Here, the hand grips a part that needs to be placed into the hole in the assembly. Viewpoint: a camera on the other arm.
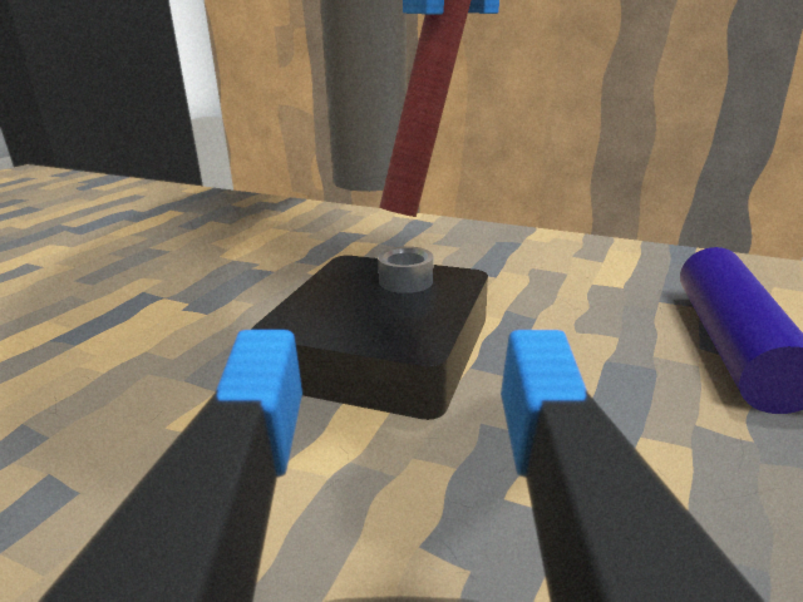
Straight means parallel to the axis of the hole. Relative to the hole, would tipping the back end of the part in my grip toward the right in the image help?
No

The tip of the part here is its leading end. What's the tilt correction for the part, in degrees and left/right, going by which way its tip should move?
15° right

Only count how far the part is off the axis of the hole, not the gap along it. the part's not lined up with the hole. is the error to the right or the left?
to the left

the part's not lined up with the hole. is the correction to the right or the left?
to the right

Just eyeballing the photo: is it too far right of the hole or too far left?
It's too far left.

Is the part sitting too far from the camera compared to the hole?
Yes

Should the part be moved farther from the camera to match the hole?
No

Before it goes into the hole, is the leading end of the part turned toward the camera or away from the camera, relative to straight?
toward

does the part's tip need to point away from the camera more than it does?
yes

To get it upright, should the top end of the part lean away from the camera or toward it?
toward
